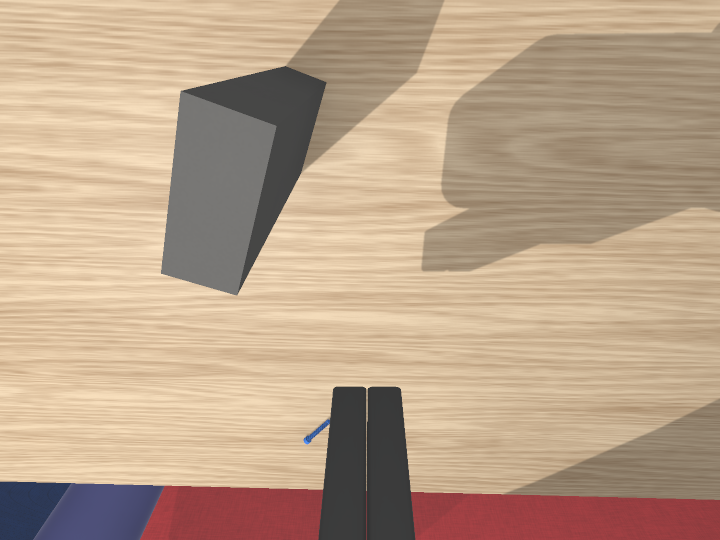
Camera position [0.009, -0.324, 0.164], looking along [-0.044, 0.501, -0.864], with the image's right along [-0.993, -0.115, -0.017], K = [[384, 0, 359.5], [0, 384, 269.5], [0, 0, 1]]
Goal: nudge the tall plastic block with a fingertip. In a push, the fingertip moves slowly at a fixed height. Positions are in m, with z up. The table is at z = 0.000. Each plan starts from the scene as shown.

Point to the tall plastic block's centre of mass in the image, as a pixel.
[267, 150]

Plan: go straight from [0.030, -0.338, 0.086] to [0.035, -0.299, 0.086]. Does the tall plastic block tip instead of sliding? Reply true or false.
true

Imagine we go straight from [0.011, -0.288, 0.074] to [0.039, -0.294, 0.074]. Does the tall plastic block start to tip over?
Yes
